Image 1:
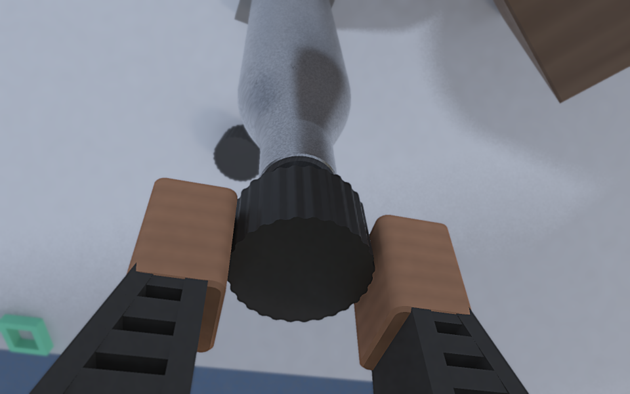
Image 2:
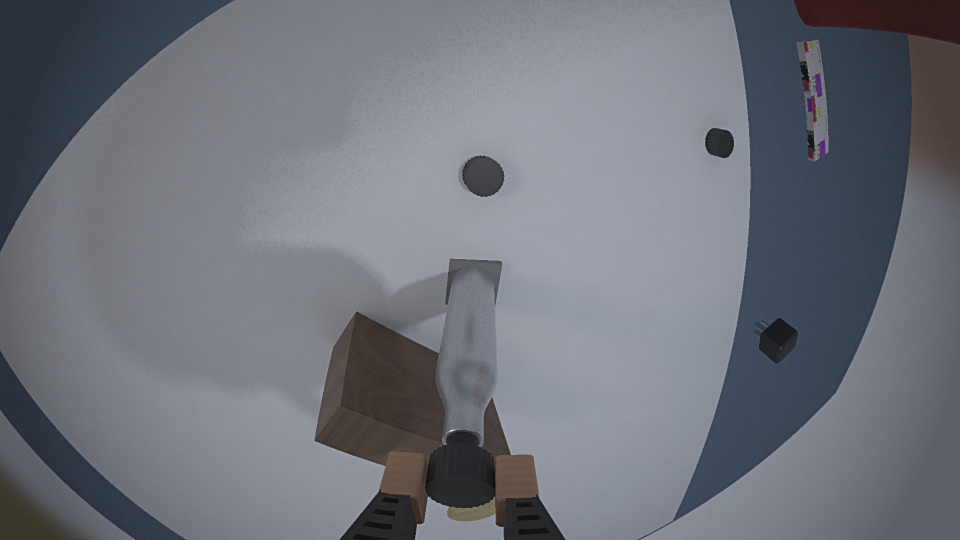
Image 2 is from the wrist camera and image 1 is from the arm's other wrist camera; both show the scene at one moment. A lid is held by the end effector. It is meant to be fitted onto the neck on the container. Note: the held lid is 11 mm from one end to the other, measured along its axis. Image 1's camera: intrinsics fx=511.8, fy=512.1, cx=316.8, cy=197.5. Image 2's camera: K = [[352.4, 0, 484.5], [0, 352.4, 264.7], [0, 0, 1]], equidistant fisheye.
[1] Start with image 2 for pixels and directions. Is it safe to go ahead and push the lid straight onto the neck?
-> Yes. It's lined up and straight, so slide it straight on.
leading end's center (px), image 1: [298, 220]
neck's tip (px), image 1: [298, 188]
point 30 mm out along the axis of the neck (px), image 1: [304, 339]
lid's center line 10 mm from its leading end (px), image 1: [300, 267]
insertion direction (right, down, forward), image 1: [-0.05, -0.60, 0.79]
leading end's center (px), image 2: [462, 462]
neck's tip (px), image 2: [462, 442]
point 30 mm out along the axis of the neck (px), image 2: [457, 525]
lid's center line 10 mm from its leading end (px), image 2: [460, 489]
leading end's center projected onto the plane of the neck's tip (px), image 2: [463, 442]
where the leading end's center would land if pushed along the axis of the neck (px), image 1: [297, 188]
